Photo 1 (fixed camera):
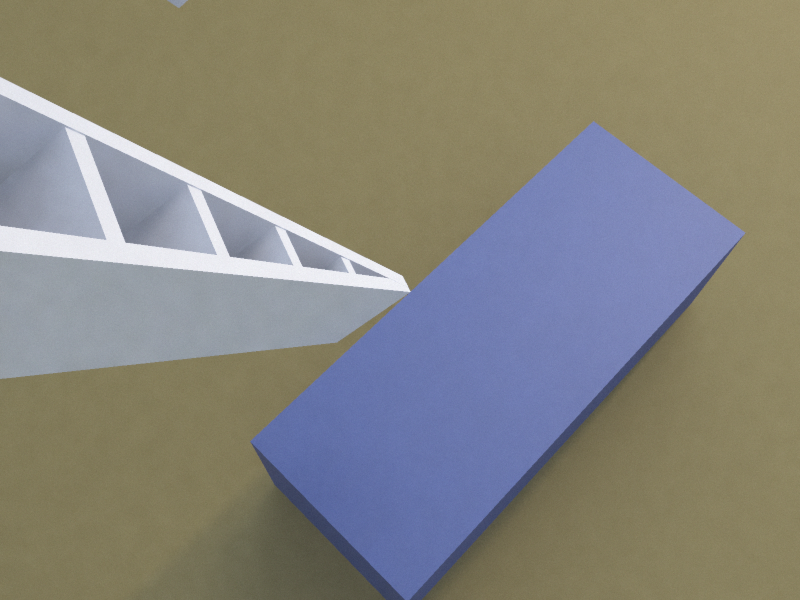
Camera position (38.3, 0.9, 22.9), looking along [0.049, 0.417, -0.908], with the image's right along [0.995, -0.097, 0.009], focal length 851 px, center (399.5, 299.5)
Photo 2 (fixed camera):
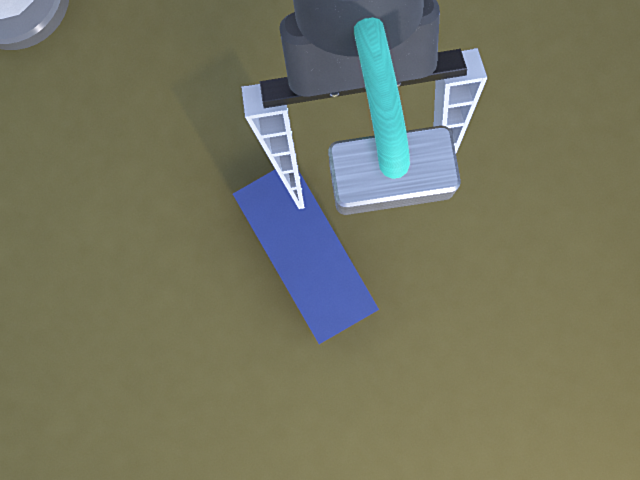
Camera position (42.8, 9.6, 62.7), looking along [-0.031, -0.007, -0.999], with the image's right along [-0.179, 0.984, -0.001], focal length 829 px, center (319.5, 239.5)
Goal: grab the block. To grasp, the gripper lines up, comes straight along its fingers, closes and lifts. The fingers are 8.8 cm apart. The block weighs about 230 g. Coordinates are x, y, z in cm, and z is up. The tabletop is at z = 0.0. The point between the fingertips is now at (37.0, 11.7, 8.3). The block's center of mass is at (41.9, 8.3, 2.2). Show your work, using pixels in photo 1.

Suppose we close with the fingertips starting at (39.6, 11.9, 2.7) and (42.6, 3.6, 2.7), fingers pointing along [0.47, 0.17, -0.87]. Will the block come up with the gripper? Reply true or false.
Open fingertips: (400, 240) and (562, 543)
Their height above the table: 2.7 cm
Way in: clear.
The fingers overlap it by 2.4 cm from their tips.
Width at the pads: 6.0 cm
Once gripped, the pads press on it head-on.
Weight: about 230 g
Center of mass: (501, 363)
The pads can hold that.
Answer: true
